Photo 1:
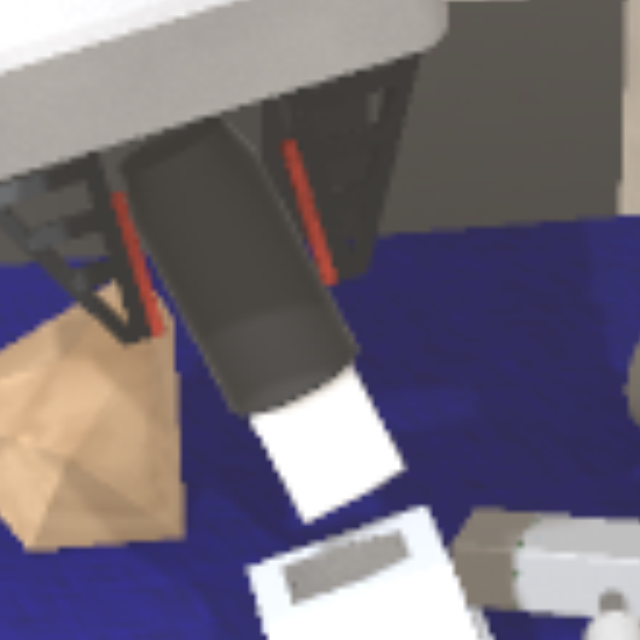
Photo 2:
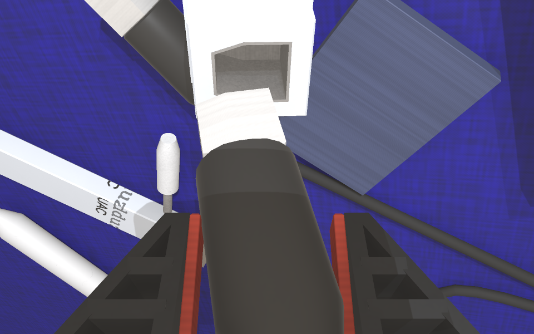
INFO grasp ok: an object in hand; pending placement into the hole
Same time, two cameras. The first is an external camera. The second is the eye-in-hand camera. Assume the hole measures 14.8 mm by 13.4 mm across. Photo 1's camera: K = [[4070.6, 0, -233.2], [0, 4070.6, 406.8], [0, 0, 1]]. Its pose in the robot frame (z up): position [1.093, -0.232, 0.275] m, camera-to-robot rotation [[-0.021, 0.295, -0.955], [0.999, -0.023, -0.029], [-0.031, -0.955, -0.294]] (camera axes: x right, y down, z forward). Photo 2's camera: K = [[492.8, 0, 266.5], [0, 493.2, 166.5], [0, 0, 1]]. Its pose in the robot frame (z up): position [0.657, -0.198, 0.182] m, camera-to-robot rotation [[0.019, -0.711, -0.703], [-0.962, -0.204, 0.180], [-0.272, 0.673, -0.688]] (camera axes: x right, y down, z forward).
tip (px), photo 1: x=350, y=483
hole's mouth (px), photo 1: x=346, y=564
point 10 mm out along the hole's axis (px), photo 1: x=321, y=495
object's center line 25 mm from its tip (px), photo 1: x=262, y=318
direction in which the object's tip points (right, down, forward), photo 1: [0.48, 0.85, 0.23]
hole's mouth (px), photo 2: x=251, y=73
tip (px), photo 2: x=233, y=117
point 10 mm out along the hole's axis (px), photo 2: x=253, y=103
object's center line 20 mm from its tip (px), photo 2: x=250, y=191
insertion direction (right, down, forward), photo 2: [-0.06, -0.70, 0.71]
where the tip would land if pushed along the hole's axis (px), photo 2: x=232, y=91
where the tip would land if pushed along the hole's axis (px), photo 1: x=371, y=543
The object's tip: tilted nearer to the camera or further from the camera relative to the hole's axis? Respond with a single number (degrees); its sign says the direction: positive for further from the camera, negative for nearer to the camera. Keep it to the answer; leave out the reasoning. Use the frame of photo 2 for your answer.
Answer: -1
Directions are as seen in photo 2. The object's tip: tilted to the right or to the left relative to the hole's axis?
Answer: left
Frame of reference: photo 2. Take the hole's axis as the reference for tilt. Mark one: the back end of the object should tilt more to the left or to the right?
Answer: left
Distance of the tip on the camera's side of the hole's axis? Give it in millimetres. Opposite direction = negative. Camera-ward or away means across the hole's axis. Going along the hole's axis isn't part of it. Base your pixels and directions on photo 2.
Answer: -4.3
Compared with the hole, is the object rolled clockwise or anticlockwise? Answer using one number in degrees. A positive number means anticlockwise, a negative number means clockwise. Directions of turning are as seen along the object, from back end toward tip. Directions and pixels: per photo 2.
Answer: 1
